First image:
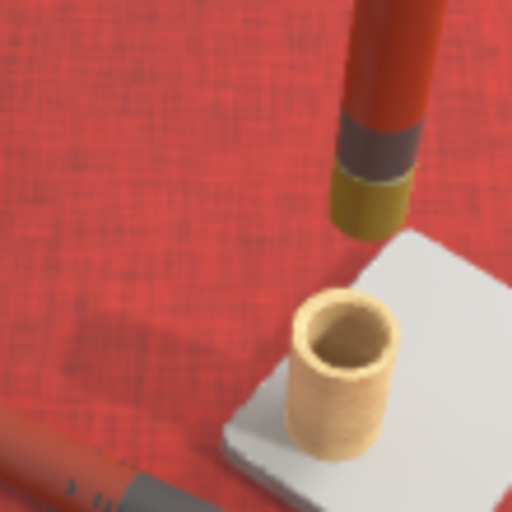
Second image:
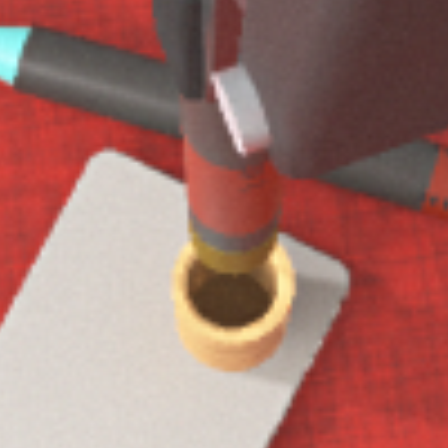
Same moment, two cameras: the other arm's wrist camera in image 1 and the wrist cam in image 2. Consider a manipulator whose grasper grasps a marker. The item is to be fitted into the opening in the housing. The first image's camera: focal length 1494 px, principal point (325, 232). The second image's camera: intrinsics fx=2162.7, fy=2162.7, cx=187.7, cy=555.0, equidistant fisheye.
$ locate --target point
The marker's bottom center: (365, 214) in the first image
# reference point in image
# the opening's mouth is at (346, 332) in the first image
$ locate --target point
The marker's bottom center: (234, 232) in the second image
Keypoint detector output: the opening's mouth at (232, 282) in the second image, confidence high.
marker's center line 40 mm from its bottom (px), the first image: (399, 8)
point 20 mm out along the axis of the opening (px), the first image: (358, 257)
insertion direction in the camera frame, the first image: [-0.08, 0.61, 0.79]
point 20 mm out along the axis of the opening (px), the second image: (233, 253)
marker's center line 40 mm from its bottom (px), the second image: (236, 152)
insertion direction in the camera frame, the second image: [0.02, 0.07, 1.00]
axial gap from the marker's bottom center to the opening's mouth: 31 mm
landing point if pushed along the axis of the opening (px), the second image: (232, 280)
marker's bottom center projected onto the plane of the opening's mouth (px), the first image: (346, 334)

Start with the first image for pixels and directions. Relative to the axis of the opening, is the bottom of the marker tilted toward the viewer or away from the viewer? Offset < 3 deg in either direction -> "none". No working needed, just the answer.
none
